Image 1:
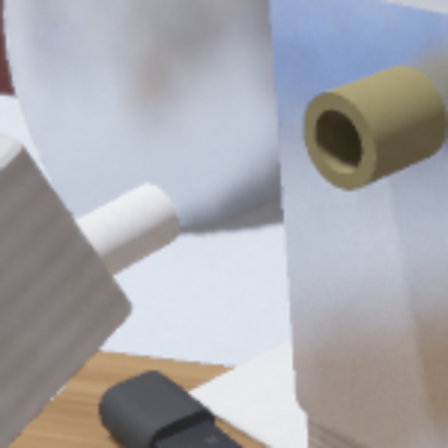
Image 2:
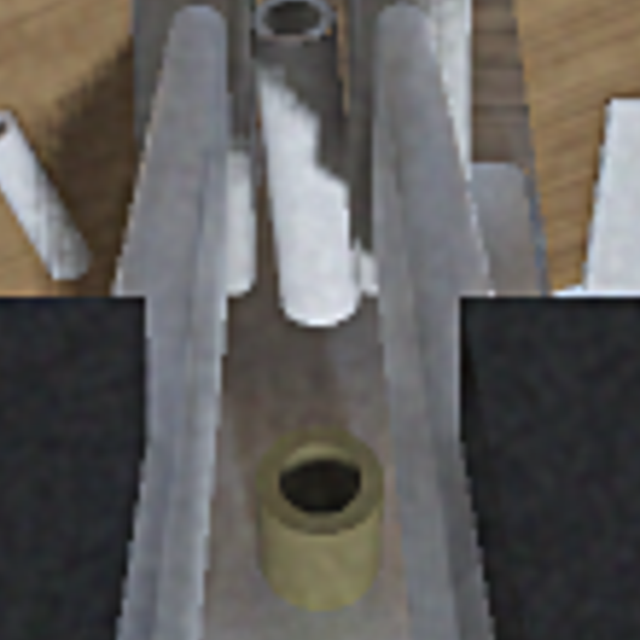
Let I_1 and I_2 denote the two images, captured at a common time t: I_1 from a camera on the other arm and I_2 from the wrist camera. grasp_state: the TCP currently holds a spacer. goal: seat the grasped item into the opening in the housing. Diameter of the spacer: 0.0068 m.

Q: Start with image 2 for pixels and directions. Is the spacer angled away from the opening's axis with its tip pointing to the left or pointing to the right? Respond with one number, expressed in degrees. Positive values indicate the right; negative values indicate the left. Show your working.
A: Tip at (320, 296)
30 mm back along its center line: (293, 24)
If it were straight, that would be at (320, 43)
The difference has a component of 27.3 px to the left
At about 12.94 px/mm, that's 27.3 / 12.94 = 2.1 mm
Its back end leans asin(2.1 / 30) = 4° that way, so its tip points to the right
Final answer: 4
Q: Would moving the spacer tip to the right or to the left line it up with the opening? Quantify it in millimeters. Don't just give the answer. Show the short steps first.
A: Tip at (320, 296), opening at (319, 479)
Gap along the axis ≈ 27.3 mm
Pushed straight in, it lands at (319, 481)
Its miss has a component of 0.1 px to the right
Scale that way ≈ 10.47 px/mm
Offset = 0.1 / 10.47 = 0.0 mm
Final answer: 0.0 mm
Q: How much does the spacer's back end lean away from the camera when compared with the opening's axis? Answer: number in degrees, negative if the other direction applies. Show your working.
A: If it were straight, the spacer would be seen about 40° from end-on
It's seen about 44° from end-on
Its back end leans 44 - 40 = 4° further from the camera, so its tip points nearer to the camera
Final answer: 4
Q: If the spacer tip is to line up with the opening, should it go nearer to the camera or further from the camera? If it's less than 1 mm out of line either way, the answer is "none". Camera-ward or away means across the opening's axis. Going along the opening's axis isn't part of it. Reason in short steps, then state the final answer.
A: Image 2: tip at (320, 296), opening at (319, 479)
Image 1: tip at (157, 213), opening at (338, 141)
Let g be the gap along the axis, d the offset away from image 2's camera, and s the offset to the right in image 2
s ≈ 0.0 mm
In image 2 it looks 15.3 mm out along the axis: 0.57 g + 0.82 d = 15.3
In image 1 it looks -0.2 mm across the axis (down is positive): 0.87 d - 0.49 s = -0.2
Solving: g = 27.2 mm, d = -0.2 mm
Final answer: none
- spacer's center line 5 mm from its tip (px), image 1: (121, 233)
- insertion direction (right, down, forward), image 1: [0.73, -0.25, 0.64]
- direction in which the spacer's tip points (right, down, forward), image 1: [0.67, -0.33, 0.66]
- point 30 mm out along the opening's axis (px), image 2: (320, 273)
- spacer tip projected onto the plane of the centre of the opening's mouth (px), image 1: (338, 140)
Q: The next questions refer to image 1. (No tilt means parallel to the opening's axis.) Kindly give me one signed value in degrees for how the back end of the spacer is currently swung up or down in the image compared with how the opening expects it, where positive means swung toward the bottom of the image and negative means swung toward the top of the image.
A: +6°
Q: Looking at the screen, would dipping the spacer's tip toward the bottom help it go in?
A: Yes
